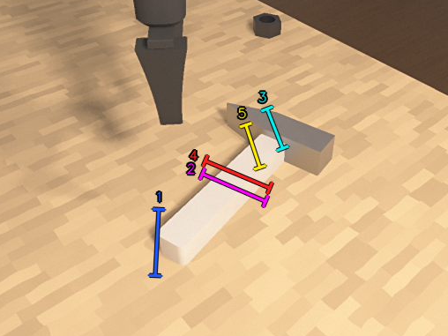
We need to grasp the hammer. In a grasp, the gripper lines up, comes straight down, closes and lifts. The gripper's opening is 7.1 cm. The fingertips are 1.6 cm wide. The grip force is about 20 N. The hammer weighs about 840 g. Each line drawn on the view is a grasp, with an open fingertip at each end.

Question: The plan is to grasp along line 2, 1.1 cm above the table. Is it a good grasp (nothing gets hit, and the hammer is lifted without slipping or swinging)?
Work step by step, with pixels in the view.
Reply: Open fingertips: [202, 173] and [265, 201]
Way in: clear.
The fingers overlap it by 1.3 cm from their tips.
Width at the pads: 2.9 cm
Once gripped, the pads press on it head-on.
Weight: about 840 g
Center of mass: [280, 142], 7.8 cm horizontally from the middle of where it's gripped
That's more twist than the pads can resist.
Answer: No.
